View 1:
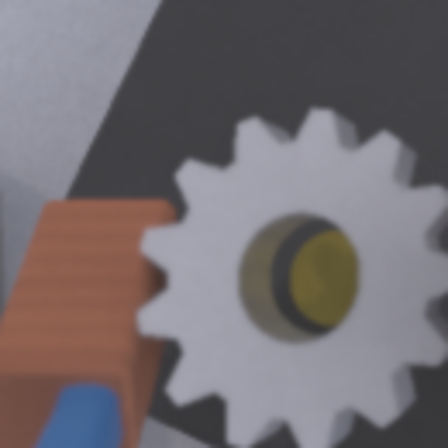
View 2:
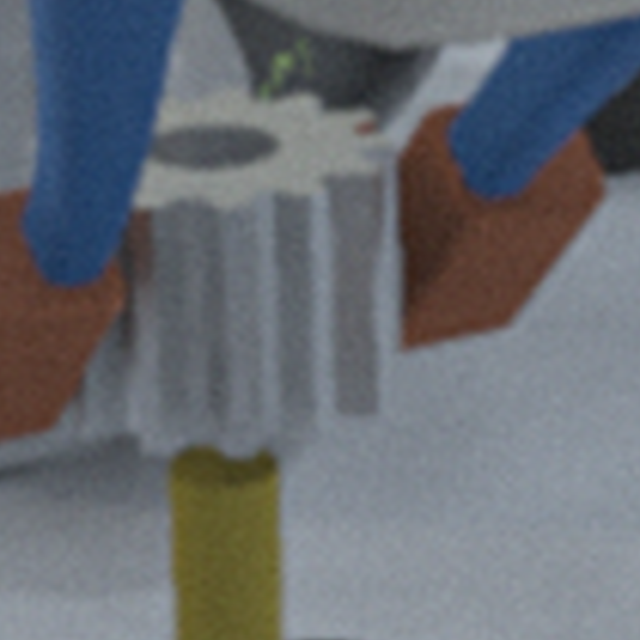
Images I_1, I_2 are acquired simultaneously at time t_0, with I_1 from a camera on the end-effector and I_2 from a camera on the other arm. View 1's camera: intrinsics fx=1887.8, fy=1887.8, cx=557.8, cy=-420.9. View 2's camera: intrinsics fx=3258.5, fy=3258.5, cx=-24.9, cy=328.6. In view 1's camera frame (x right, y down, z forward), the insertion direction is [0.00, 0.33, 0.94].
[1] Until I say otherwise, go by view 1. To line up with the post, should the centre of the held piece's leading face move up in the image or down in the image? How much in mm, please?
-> down, 0.2 mm
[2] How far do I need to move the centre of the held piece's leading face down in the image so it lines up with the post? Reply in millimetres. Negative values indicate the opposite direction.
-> 0.2
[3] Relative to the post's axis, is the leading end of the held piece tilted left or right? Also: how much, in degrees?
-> 0°
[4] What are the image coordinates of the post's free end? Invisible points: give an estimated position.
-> x=334, y=277
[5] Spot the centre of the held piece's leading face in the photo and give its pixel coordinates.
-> x=325, y=275
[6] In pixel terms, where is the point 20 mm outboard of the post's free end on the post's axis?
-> x=301, y=282
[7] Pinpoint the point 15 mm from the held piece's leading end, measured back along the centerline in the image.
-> x=299, y=277
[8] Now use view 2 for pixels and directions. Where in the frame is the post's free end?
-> x=223, y=464
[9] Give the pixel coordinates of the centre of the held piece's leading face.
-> x=218, y=383
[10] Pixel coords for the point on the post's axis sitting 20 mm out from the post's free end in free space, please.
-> x=214, y=156
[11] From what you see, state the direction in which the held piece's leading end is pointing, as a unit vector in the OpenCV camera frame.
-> [0.06, 0.93, 0.37]
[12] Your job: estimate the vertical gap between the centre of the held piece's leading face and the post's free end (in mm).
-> 5.4 mm
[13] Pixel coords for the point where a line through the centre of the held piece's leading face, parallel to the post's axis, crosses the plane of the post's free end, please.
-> x=220, y=464
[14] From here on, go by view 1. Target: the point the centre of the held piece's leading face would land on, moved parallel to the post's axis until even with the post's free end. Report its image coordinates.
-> x=333, y=274
